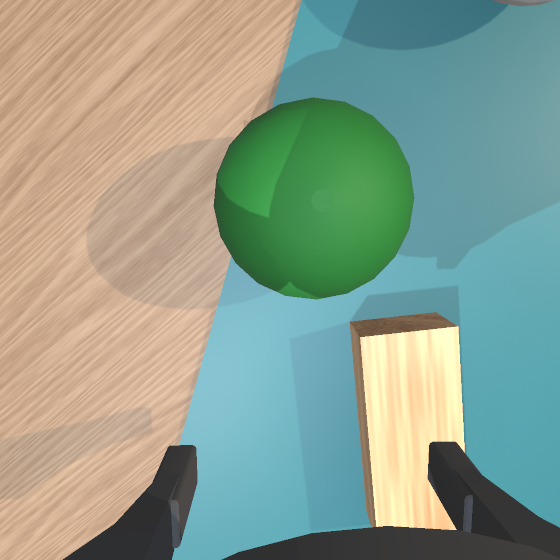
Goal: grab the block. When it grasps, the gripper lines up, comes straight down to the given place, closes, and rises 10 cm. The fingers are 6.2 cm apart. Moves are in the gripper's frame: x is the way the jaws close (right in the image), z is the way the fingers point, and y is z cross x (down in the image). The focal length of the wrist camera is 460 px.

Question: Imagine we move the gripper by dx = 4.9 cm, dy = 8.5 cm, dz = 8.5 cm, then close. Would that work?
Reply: No

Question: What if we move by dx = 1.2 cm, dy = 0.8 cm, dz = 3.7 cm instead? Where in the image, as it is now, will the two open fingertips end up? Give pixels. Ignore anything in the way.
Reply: (249, 428) and (426, 426)

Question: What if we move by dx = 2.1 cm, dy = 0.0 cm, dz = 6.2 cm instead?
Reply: (273, 378) and (427, 376)
